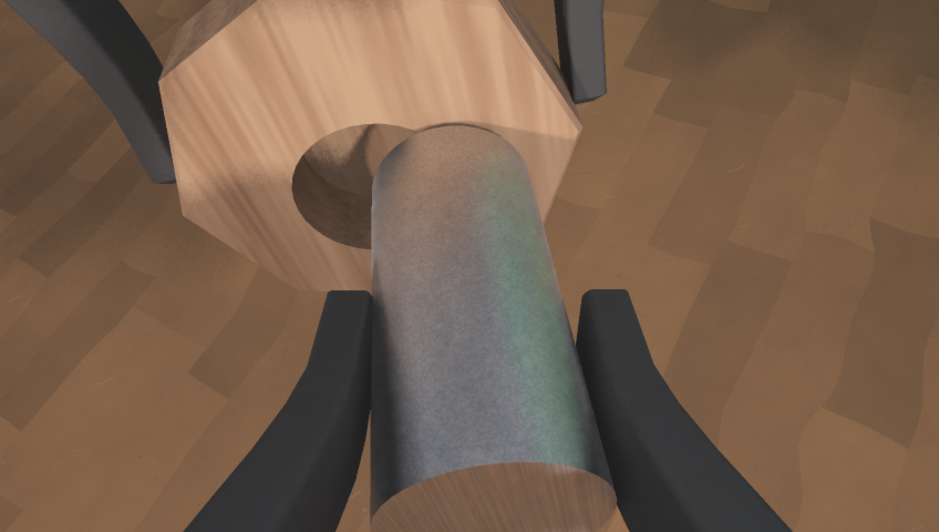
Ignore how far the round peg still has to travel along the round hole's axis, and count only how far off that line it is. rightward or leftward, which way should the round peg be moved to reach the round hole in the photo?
leftward
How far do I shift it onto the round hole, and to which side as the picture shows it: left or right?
14.6 mm to the left
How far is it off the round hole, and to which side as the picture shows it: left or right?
14.6 mm to the right
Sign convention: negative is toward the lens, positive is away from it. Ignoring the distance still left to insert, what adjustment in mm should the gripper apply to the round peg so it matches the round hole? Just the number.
1.4
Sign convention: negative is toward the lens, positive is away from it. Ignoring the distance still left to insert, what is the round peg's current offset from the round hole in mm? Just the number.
-1.4
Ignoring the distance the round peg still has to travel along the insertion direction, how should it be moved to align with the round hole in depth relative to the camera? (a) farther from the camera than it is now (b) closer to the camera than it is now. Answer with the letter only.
a
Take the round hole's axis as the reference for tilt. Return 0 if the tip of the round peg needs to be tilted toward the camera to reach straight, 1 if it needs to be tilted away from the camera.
0
